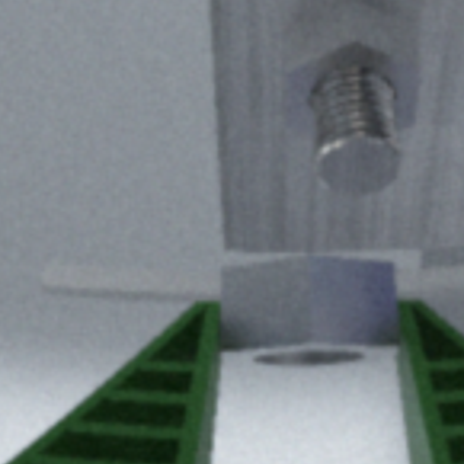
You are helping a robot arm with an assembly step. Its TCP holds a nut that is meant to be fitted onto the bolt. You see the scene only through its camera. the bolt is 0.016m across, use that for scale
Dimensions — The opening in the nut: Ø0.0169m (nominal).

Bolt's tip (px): (359, 169)
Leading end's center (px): (306, 275)
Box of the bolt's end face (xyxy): [318, 141, 399, 195]
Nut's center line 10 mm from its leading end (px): (308, 336)
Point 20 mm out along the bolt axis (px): (366, 254)
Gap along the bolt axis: 28 mm
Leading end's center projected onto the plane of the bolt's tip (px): (302, 152)
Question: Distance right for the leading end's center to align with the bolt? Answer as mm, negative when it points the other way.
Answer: 10
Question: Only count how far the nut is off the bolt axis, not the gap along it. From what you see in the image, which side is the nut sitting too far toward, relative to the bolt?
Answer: The left
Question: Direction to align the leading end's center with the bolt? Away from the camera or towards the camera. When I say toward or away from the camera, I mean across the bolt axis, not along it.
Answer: Away
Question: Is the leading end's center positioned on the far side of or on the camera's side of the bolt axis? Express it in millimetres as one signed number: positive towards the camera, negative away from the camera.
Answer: 5
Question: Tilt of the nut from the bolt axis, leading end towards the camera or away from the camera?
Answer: Towards
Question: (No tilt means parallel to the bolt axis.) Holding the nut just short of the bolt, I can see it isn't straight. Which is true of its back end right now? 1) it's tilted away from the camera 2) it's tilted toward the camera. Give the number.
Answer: 1
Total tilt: 24 degrees
